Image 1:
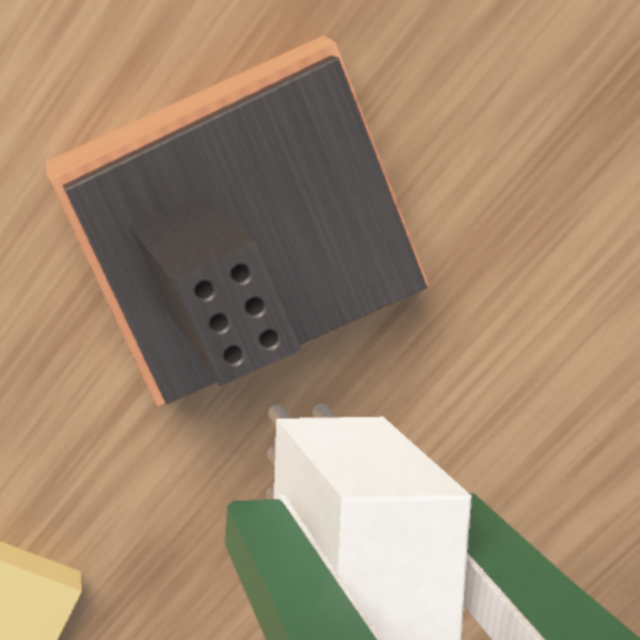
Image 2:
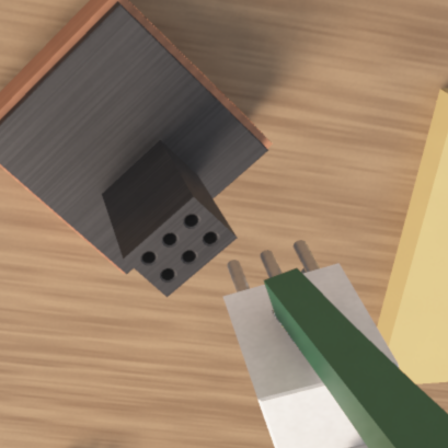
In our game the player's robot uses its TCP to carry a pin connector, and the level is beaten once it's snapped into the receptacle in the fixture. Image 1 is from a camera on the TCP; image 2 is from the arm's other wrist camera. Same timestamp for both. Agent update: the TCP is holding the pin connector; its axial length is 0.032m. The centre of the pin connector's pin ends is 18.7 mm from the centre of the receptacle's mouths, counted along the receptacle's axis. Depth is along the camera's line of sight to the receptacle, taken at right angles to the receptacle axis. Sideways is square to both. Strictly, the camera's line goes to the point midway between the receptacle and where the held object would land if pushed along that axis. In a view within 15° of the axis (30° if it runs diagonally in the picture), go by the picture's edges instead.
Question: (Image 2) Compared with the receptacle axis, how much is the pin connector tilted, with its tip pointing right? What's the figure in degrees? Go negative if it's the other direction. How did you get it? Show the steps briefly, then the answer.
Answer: Tip at (270, 268)
30 mm back along its center line: (331, 403)
If it were straight, that would be at (350, 388)
The difference has a component of 23.6 px left
At about 8.47 px/mm, that's 23.6 / 8.47 = 2.8 mm
Its rear end leans asin(2.8 / 30) = 5° that way, so its tip points right
Answer: 5
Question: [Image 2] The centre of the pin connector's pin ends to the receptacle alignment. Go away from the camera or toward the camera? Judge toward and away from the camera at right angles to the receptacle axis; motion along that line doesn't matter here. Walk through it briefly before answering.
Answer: Image 2: tip at (270, 268), receptacle at (180, 248)
Image 1: tip at (297, 452), receptacle at (237, 315)
Let g be the gap along the axis, d the offset away from image 2's camera, and s the offset to the right in image 2
s ≈ 11.2 mm
In image 2 it looks 8.3 mm out along the axis: 0.51 g + 0.86 d - 0.06 s = 8.3
In image 1 it looks 16.8 mm out along the axis: 0.42 g - 0.48 d + 0.77 s = 16.8
Solving: g = 18.7 mm, d = -0.7 mm
Answer: Away
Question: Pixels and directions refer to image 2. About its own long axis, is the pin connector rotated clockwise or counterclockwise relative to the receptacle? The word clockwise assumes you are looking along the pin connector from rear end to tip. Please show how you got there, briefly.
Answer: Across its tip, its midline runs from (233, 279) to (308, 257)
Matched to the receptacle, that would run from (240, 290) to (301, 246)
So it's rolled about 24° clockwise
Answer: Clockwise
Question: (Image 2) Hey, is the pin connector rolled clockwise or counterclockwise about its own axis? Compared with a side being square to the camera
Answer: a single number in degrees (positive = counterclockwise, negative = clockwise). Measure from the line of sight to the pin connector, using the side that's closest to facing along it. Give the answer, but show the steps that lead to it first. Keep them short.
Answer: Across its tip, its midline runs from (233, 279) to (308, 257)
Square to the camera, that would run from (234, 281) to (307, 254)
So it's rolled about 5° clockwise
Answer: -5
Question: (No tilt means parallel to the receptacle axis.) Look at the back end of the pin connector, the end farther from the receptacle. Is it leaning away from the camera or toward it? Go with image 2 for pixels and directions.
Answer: Away
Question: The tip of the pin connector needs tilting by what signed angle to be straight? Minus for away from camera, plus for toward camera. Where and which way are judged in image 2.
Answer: -2°
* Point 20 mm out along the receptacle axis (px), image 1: (287, 371)
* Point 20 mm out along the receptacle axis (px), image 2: (208, 308)
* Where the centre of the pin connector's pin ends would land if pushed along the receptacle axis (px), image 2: (236, 216)
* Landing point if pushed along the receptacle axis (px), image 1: (250, 392)
